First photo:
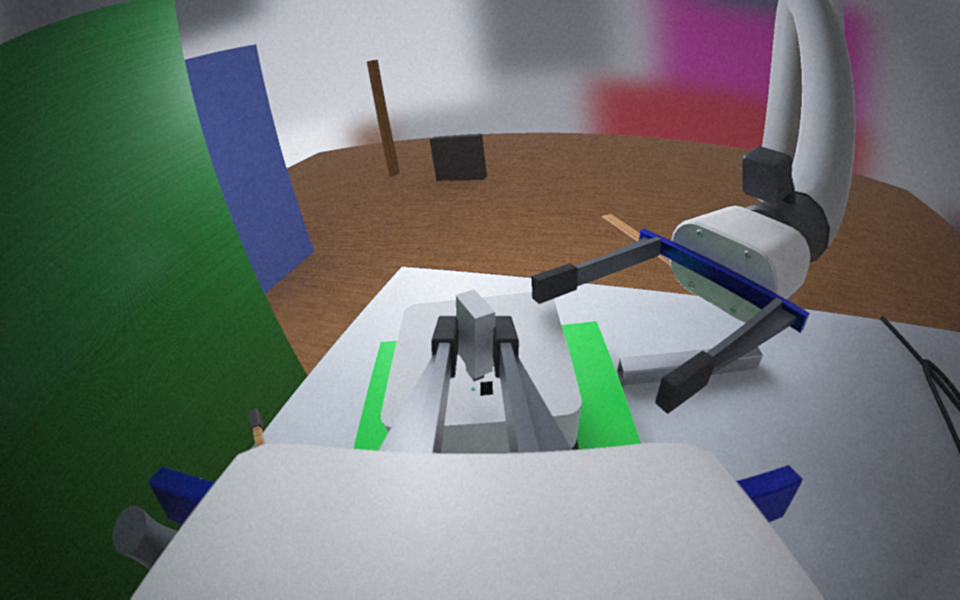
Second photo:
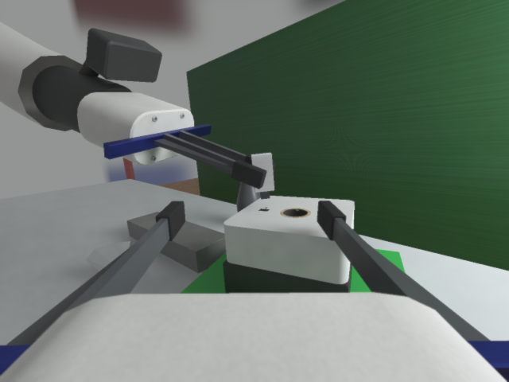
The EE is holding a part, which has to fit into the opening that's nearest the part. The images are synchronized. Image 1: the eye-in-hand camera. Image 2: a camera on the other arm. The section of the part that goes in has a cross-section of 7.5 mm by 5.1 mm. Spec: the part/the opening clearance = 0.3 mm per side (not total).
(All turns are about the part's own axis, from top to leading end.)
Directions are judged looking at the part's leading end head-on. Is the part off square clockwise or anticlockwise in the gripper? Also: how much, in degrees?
clockwise, 27°

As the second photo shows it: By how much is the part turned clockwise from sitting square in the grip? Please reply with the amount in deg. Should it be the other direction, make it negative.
-27
